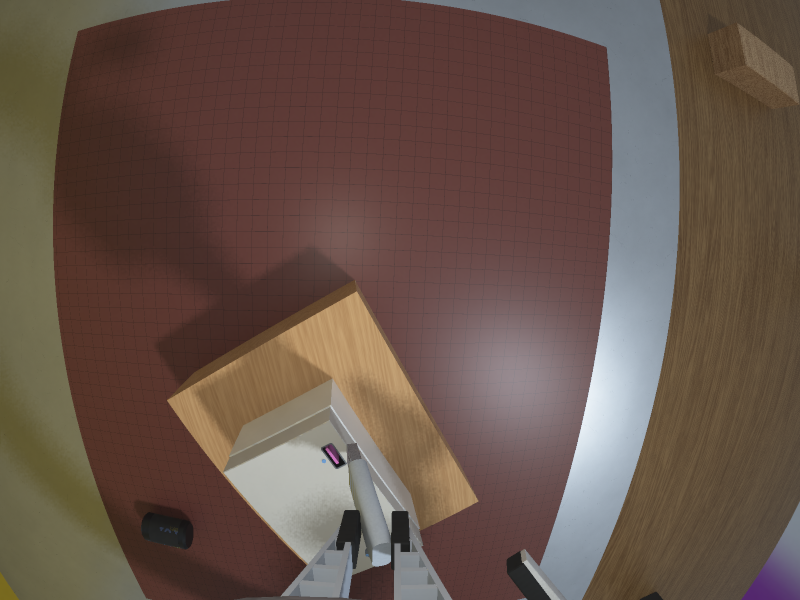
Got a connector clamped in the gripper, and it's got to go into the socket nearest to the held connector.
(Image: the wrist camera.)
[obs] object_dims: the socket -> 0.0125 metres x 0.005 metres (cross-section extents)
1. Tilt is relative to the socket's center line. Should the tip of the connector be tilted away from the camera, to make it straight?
Yes

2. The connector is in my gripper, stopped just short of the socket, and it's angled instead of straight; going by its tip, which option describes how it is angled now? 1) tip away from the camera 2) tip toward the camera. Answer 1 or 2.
2

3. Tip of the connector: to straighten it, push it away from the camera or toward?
Away

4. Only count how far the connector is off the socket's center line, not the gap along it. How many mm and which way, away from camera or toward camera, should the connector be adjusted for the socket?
6 mm away from the camera.

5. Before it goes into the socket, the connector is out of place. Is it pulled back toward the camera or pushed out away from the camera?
Pulled back

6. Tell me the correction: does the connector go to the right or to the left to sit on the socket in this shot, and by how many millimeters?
To the left, 8 millimeters

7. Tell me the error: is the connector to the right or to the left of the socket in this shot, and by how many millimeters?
To the right, 8 millimeters

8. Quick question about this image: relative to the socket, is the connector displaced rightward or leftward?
It's displaced rightward.

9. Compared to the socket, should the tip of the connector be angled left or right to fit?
Right.

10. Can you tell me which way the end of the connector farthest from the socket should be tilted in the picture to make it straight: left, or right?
Left

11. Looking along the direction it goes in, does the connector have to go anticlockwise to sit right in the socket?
Yes
